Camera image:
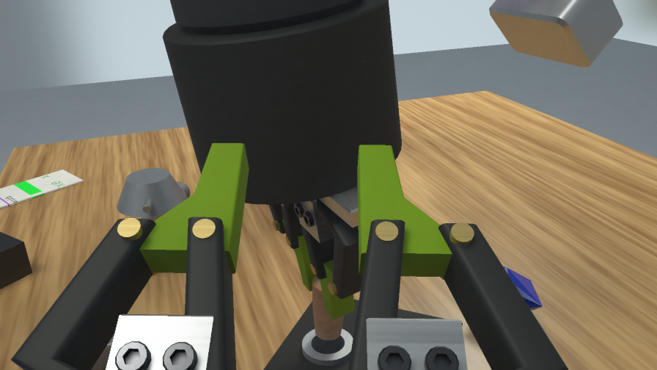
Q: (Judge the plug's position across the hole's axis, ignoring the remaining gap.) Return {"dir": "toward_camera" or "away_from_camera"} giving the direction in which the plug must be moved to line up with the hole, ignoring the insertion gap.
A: {"dir": "toward_camera"}

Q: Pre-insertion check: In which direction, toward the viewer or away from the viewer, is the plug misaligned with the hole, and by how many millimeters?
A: Away from the viewer, 5.0 mm

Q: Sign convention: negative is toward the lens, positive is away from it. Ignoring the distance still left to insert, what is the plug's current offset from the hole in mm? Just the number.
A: 5.0
